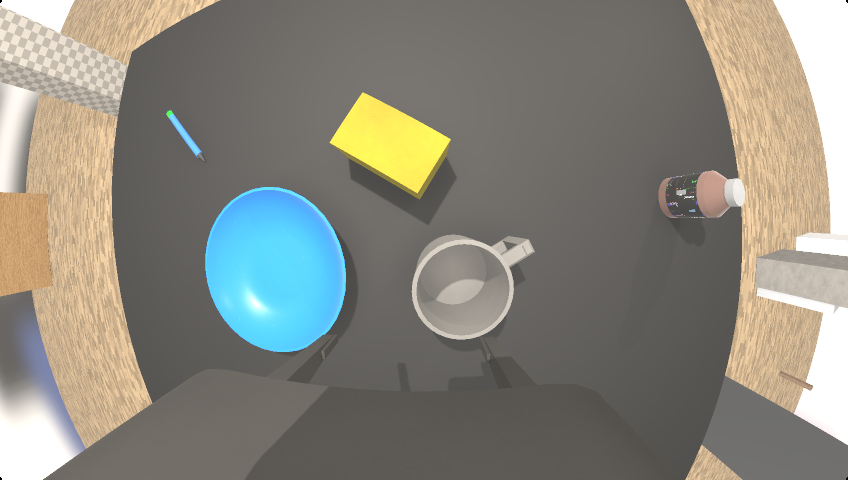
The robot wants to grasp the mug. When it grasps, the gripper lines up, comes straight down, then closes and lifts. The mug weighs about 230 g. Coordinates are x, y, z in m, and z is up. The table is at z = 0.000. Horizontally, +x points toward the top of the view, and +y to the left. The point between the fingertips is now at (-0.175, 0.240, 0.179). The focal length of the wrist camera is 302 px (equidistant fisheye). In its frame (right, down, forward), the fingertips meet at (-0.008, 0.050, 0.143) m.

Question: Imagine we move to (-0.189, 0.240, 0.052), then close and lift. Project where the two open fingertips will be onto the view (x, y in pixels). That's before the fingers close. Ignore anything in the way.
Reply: (378, 302) and (455, 302)

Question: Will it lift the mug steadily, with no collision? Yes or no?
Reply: Yes
